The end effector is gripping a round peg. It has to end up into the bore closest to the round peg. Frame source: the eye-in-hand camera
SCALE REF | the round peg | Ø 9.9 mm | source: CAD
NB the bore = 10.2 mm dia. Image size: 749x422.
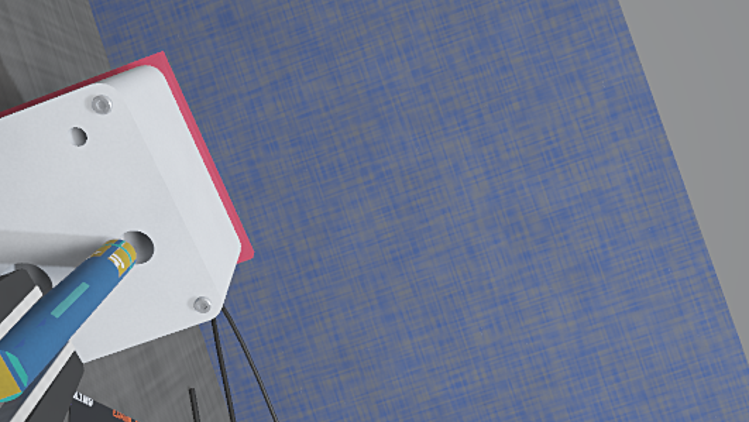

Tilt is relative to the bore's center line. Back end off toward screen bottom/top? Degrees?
Toward screen top, 5.6°
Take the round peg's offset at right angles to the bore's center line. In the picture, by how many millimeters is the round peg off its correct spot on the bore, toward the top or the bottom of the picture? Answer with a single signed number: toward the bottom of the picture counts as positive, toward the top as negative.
+2 mm
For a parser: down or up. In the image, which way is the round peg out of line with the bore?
down
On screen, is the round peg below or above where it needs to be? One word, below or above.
below
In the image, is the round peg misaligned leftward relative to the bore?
Yes
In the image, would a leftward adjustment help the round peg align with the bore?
No
